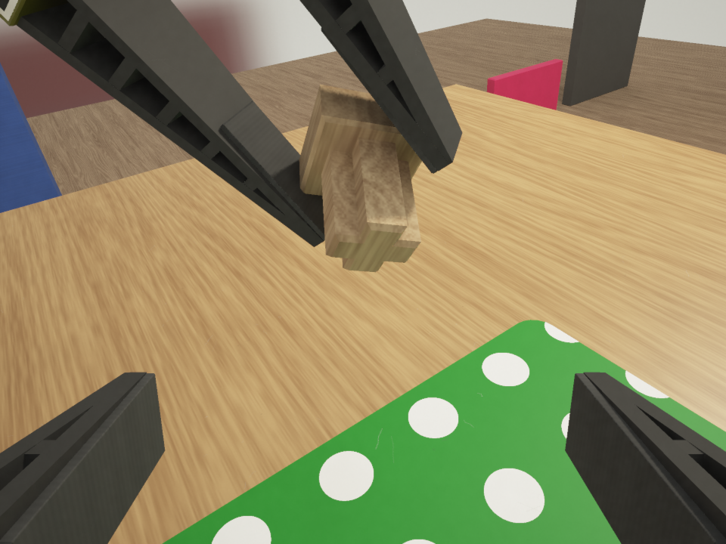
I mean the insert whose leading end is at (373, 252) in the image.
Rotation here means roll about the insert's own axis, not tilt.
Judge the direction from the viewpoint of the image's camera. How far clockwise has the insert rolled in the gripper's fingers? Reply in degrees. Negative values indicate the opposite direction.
-29.5
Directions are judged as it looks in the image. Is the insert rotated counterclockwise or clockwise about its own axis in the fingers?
Counterclockwise
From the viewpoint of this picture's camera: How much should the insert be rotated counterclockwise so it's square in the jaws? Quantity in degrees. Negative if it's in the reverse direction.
-29.5
